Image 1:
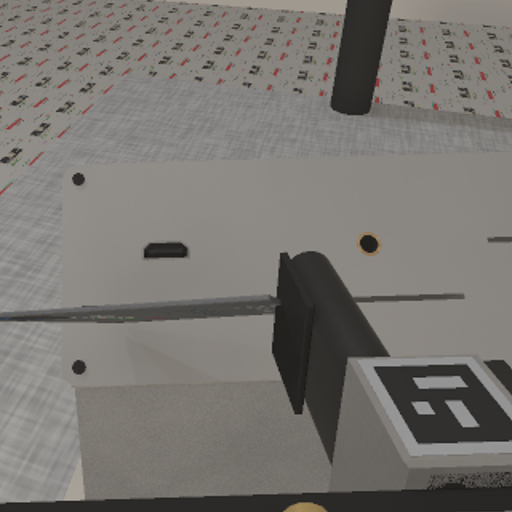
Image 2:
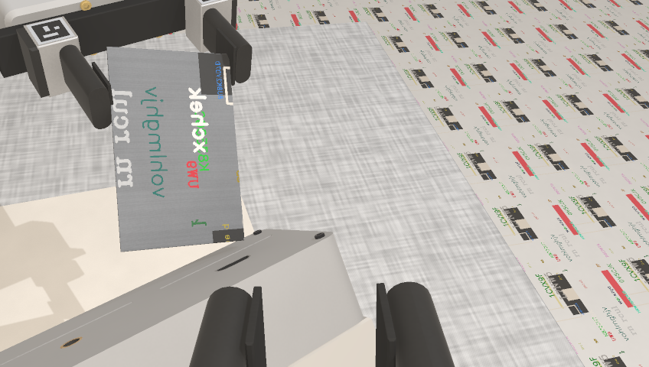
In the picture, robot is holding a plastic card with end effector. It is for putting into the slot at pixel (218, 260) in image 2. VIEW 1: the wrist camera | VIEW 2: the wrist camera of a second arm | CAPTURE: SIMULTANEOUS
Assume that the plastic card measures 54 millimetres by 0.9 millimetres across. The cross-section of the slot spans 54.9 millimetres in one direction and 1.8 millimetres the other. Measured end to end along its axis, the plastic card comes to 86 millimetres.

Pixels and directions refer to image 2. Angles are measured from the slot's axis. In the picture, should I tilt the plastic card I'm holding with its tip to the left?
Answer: No
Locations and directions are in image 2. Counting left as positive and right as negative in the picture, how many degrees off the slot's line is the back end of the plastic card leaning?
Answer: -17°
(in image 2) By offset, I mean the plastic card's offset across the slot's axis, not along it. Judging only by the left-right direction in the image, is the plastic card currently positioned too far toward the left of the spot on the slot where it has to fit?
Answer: Yes
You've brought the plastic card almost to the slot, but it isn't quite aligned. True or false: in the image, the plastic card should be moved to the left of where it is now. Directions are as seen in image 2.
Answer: False
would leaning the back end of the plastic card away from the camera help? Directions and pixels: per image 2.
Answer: no
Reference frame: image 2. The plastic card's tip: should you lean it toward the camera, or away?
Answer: away
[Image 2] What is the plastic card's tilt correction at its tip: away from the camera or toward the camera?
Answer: The tip needs 10° away from the camera.
